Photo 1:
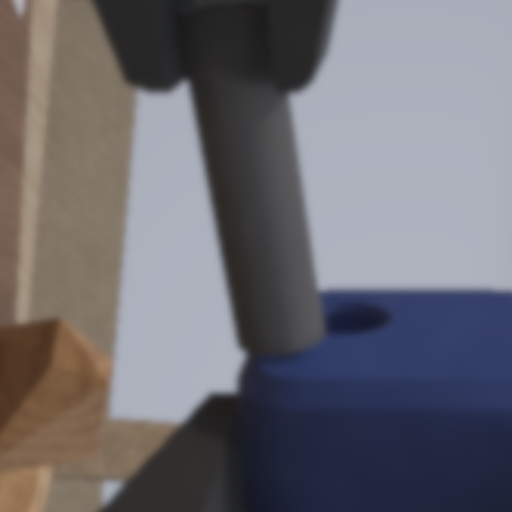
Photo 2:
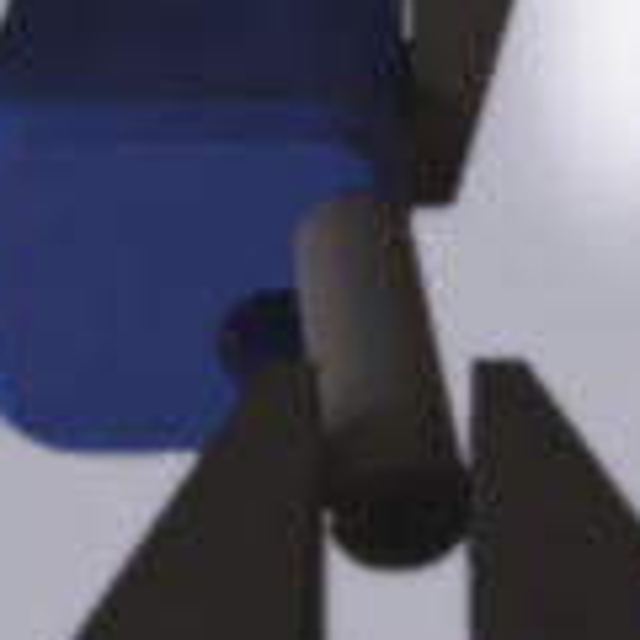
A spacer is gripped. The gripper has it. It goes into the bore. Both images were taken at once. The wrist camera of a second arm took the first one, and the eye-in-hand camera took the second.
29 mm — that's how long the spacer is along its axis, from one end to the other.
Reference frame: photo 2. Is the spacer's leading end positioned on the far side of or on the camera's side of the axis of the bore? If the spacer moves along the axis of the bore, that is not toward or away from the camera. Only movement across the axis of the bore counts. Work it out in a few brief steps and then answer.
Photo 2: tip at (355, 247), bore at (287, 344)
Photo 1: tip at (281, 339), bore at (340, 317)
Let g be the gap along the axis, d the offset away from photo 2's camera, and s the offset to the right in photo 2
s ≈ 4.4 mm
In photo 2 it looks -7.0 mm out along the axis: 0.58 g + 0.81 d - 0.02 s = -7.0
In photo 1 it looks -1.9 mm out along the axis: 0.95 g + 0.32 d + 0.05 s = -1.9
Solving: g = 0.8 mm, d = -9.1 mm
So: Camera's side
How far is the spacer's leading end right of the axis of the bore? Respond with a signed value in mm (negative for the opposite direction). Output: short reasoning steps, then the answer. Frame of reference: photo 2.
Tip at (355, 247), bore at (287, 344)
Gap along the axis ≈ 0.9 mm
Pushed straight in, it lands at (355, 240)
Its miss has a component of 62.5 px right
Scale that way ≈ 14.1 px/mm
Offset = 62.5 / 14.1 = 4.4 mm
So: 4.4
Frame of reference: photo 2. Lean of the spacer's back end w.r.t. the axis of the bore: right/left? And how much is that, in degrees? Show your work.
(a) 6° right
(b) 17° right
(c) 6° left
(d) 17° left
Tip at (355, 247)
20 mm back along its center line: (385, 425)
If it were straight, that would be at (351, 425)
The difference has a component of 33.9 px right
At about 16.54 px/mm, that's 33.9 / 16.54 = 2.0 mm
Its back end leans asin(2.0 / 20) = 6° that way, so its tip points left
So: a
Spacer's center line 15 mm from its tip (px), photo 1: (254, 178)
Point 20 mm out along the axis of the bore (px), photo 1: (334, 114)
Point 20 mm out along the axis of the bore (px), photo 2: (275, 526)
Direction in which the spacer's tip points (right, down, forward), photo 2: [-0.10, -0.64, 0.76]
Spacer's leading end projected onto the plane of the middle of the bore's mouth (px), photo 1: (281, 348)
